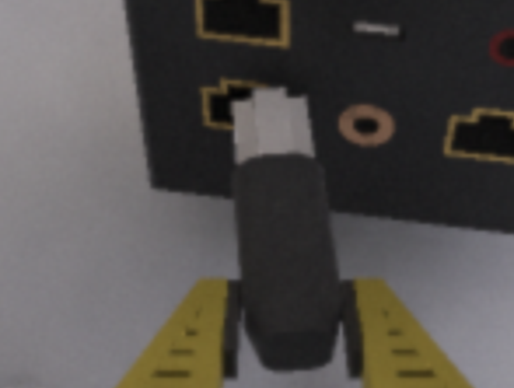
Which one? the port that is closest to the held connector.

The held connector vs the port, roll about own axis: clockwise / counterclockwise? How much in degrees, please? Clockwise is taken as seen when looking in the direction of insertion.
0°

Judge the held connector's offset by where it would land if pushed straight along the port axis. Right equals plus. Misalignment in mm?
4.0 mm

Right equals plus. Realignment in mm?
-4.0 mm

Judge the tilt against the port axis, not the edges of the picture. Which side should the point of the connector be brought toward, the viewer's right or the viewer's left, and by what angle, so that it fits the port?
The viewer's right, 14°

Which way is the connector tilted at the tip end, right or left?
Left

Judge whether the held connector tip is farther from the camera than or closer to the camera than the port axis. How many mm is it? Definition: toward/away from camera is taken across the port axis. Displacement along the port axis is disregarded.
closer, 4.6 mm

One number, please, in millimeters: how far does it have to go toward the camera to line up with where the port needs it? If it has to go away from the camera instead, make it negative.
-4.6 mm

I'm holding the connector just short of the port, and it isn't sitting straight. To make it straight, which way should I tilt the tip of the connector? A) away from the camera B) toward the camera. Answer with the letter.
B
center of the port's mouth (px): [244, 111]
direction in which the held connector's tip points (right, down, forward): [-0.09, -0.77, 0.63]
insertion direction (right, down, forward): [0.16, -0.77, 0.61]
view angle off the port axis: 46°
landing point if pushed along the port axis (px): [272, 97]
